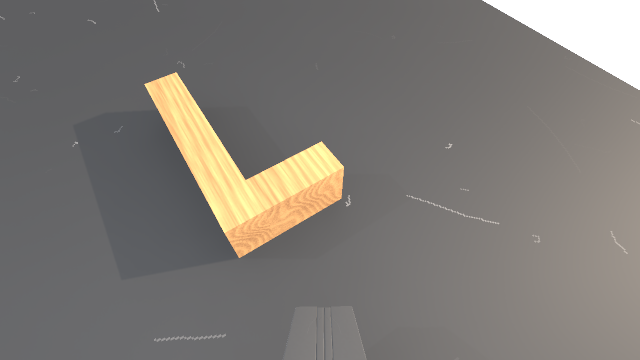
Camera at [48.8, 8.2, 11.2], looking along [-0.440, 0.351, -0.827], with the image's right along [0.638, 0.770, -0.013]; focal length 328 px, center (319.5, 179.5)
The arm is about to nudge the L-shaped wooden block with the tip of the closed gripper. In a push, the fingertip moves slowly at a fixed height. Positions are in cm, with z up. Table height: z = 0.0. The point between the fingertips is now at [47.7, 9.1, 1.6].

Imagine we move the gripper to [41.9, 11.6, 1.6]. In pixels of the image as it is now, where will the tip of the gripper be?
[275, 160]

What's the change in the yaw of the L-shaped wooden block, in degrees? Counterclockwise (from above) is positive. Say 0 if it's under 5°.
14
